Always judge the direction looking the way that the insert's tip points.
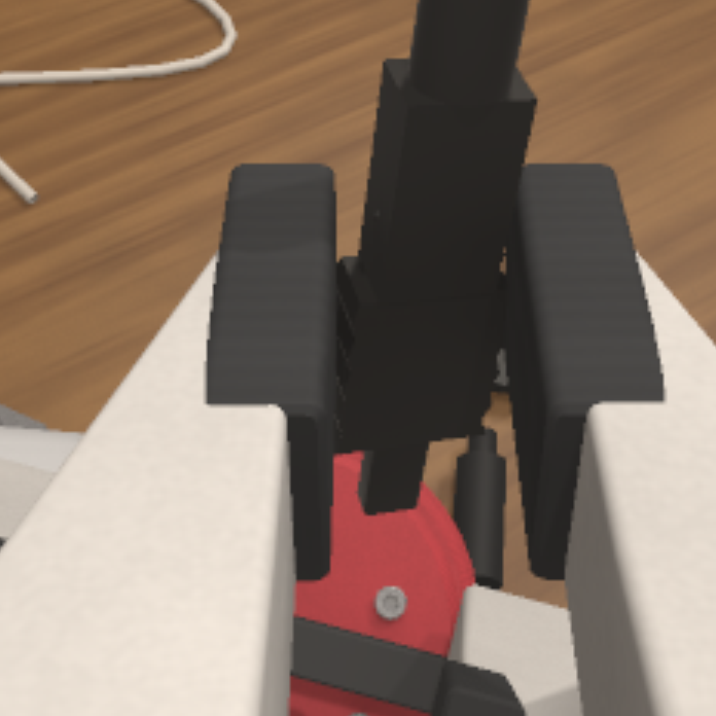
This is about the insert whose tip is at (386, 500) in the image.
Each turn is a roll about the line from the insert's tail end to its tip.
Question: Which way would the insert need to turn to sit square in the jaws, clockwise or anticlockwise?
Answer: Clockwise
